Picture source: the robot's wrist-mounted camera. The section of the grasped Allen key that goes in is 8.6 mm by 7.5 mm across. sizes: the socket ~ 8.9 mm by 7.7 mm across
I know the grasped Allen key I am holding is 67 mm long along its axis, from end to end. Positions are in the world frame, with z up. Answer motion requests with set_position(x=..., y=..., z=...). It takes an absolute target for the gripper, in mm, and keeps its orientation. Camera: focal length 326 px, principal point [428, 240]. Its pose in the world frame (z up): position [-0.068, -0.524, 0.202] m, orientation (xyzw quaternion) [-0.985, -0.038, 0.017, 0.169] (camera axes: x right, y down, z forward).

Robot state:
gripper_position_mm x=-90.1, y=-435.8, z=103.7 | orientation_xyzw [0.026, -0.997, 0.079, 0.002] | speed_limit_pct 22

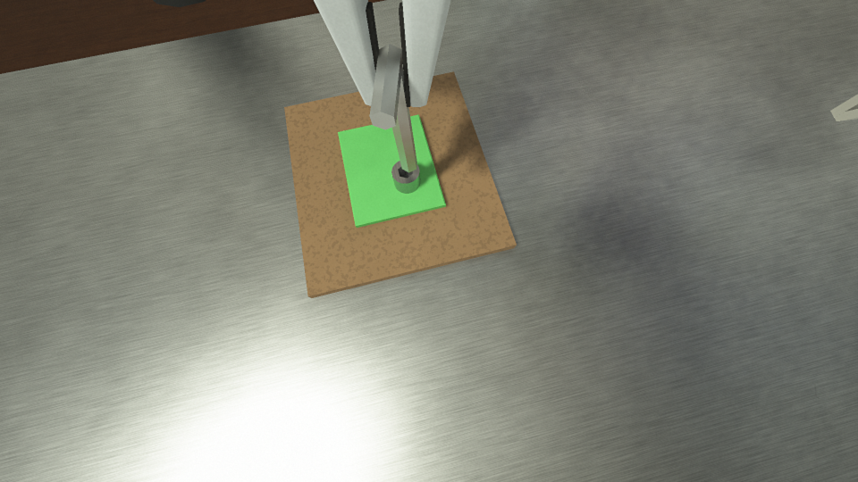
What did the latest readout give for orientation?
[0.026, -0.997, 0.079, 0.002]
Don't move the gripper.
set_position(x=-90.1, y=-435.8, z=103.7)
